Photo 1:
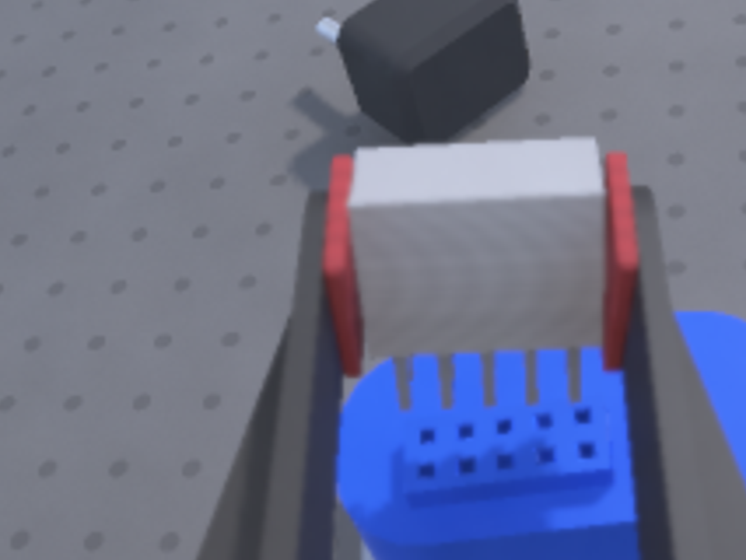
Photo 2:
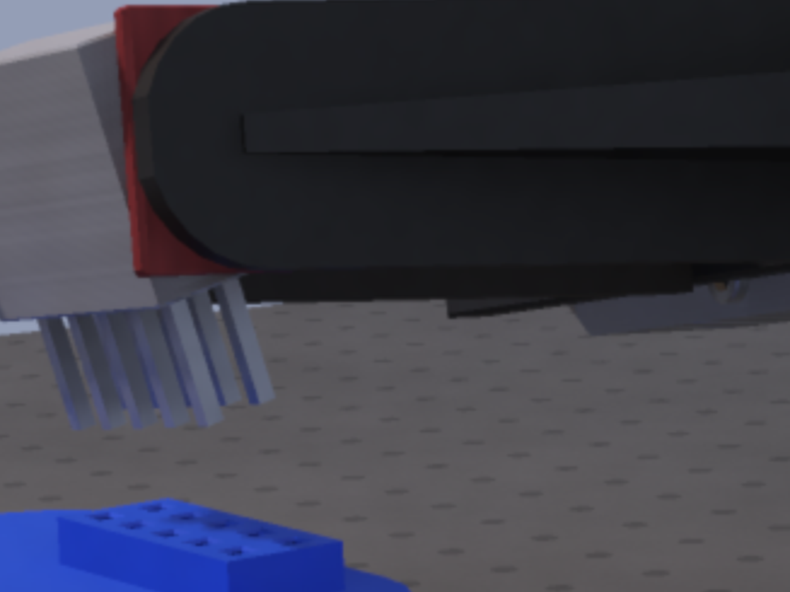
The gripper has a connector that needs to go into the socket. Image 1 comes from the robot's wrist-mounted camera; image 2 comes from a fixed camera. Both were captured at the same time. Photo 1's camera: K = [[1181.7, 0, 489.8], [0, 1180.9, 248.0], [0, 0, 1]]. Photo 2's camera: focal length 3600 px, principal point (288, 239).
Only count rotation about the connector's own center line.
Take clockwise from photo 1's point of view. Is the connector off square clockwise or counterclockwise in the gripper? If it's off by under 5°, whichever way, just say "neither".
neither
